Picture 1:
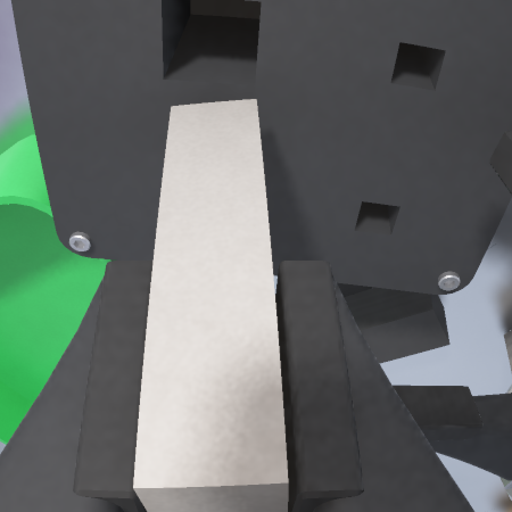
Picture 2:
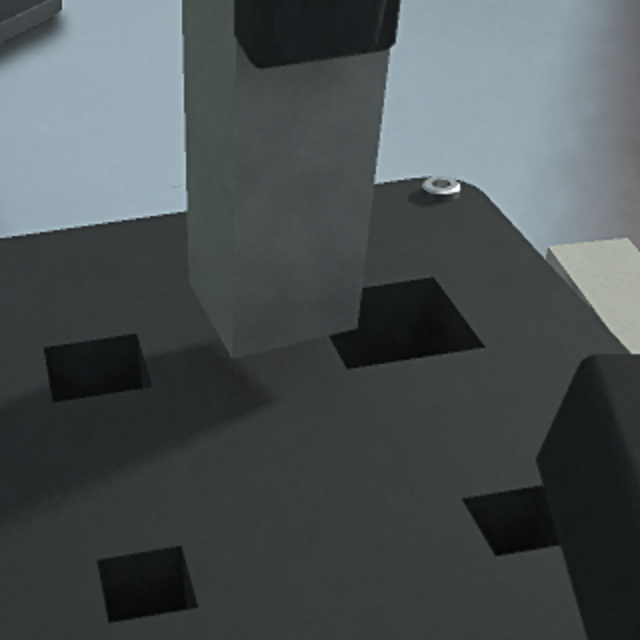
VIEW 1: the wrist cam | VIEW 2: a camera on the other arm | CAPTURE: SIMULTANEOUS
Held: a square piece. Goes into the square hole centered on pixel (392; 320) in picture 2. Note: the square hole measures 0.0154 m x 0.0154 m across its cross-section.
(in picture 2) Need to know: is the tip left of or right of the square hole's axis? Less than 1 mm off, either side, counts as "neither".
Left

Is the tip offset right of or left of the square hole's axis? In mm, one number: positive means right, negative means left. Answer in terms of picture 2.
-13.2

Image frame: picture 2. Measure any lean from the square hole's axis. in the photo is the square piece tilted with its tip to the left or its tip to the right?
left

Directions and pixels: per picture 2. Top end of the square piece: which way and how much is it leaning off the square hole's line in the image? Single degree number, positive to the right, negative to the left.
2.2°

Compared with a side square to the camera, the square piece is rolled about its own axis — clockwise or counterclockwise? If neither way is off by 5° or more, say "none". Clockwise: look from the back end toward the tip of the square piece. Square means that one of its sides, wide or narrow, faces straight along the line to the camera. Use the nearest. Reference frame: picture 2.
Counterclockwise

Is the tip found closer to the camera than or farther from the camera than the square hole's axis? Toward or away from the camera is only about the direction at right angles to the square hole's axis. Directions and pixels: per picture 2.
Closer

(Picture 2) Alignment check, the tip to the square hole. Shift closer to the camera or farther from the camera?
Farther

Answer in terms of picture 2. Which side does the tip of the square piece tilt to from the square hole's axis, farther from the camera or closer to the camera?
Farther

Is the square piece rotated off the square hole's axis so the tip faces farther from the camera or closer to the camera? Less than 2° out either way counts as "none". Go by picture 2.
Farther

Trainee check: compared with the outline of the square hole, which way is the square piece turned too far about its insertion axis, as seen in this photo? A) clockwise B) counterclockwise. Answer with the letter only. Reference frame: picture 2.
B

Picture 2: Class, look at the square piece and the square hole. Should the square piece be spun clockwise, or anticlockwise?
clockwise

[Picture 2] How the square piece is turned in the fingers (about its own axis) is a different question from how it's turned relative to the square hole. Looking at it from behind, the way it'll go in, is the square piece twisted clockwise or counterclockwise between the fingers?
counterclockwise
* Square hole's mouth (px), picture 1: (209, 41)
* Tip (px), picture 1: (218, 137)
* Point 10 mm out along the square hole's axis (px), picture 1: (201, 68)
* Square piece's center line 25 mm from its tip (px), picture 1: (217, 240)
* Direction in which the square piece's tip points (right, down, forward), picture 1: [0.00, -0.79, 0.61]
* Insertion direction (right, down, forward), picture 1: [0.11, -0.78, 0.61]
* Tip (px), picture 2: (270, 304)
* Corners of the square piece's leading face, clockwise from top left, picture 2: (188, 282), (305, 255), (357, 328), (232, 359)
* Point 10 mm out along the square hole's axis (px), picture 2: (399, 240)
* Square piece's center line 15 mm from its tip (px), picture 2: (275, 179)
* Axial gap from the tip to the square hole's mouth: 6.1 mm
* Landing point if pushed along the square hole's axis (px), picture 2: (270, 352)
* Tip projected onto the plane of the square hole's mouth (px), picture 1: (221, 118)

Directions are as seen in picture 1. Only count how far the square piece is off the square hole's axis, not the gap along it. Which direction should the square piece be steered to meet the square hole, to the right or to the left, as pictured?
It should be steered to the left.

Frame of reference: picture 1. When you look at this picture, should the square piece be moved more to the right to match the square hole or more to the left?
left
